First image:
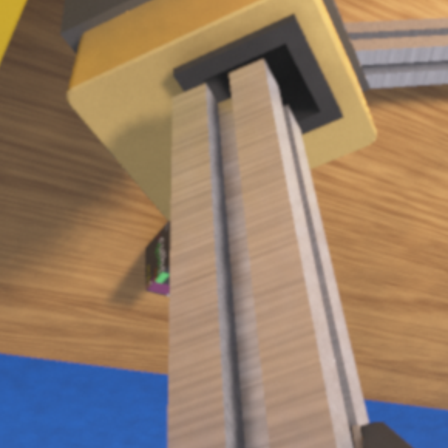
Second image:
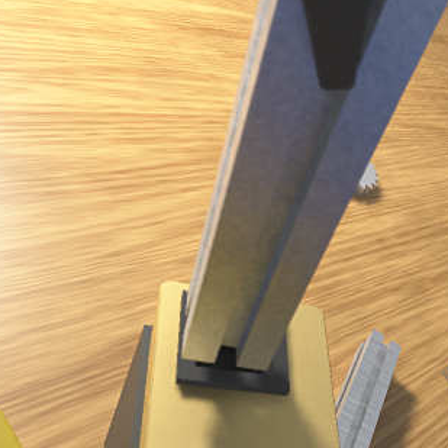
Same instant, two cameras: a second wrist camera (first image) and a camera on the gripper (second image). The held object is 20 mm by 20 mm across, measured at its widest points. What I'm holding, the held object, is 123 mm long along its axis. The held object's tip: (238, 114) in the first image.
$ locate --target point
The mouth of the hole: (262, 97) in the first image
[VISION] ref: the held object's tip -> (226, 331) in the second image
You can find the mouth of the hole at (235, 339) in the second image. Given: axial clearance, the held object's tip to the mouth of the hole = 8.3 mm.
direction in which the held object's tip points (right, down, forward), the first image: [-0.12, -0.63, 0.77]
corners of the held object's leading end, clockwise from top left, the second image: (187, 293), (265, 308), (266, 370), (181, 358)
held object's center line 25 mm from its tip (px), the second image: (251, 259)
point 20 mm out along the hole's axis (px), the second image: (254, 289)
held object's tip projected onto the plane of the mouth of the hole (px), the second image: (219, 350)
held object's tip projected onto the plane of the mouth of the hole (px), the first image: (235, 91)
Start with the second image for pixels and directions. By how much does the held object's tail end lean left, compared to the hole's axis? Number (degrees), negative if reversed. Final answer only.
0
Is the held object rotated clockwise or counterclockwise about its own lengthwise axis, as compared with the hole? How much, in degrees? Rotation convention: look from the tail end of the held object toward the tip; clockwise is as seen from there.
clockwise, 1°
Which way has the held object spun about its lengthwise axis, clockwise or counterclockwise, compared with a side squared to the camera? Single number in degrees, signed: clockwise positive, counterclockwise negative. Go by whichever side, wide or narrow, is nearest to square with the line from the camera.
-13
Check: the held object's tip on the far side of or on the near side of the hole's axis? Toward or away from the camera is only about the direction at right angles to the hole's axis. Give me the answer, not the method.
near side
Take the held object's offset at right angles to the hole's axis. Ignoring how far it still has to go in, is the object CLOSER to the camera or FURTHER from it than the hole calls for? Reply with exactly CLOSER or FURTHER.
CLOSER
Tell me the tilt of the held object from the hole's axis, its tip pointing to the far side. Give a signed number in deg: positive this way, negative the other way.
0
